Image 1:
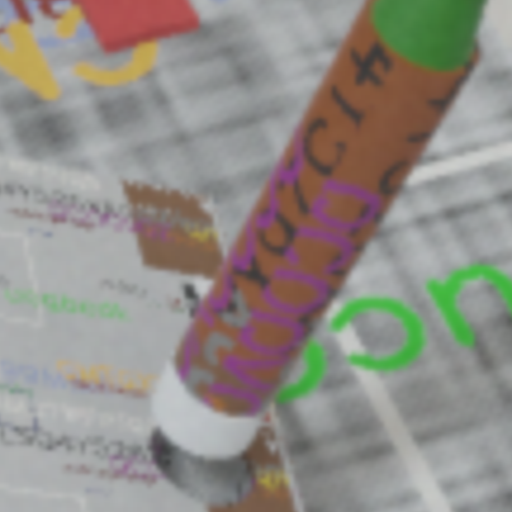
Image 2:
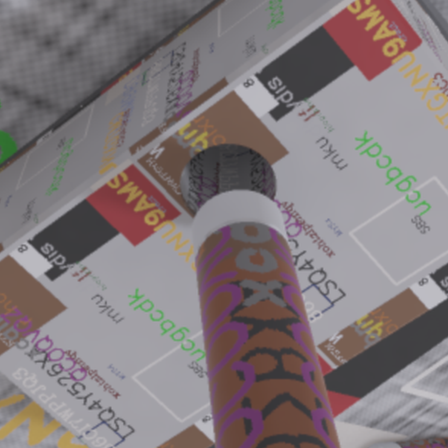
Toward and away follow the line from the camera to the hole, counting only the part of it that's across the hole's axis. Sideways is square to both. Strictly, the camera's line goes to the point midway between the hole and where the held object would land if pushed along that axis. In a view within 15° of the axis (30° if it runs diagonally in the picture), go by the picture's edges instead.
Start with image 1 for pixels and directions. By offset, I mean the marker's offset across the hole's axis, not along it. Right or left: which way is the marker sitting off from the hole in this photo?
left

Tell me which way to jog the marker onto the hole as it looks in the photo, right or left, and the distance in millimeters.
Right, 3.5 millimeters

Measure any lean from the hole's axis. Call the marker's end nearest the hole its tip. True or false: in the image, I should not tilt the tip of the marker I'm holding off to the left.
False

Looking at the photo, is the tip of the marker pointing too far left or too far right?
It's pointing too far right.

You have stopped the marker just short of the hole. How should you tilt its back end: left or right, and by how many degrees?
Right, 2°

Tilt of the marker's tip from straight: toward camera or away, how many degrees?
Away, 5°
